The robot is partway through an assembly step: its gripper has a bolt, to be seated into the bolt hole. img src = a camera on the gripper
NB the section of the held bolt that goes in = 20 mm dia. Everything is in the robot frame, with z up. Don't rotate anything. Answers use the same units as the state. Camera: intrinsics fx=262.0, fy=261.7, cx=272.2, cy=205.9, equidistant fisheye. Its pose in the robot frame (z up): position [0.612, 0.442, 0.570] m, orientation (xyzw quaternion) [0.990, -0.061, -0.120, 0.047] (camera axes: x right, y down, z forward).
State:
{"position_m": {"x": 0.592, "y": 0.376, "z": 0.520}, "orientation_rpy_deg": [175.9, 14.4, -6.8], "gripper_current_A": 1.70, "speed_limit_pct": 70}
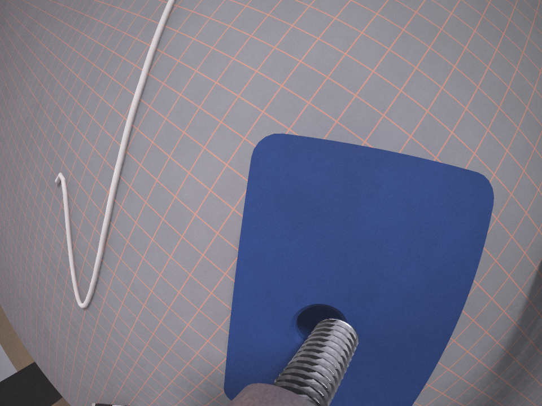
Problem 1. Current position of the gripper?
{"x": 0.592, "y": 0.376, "z": 0.520}

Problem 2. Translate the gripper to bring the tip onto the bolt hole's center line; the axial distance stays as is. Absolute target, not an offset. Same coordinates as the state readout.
{"x": 0.585, "y": 0.377, "z": 0.520}

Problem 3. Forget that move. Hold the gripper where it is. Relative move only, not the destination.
{"x": 0.000, "y": 0.000, "z": 0.000}

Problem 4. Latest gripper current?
1.70 A
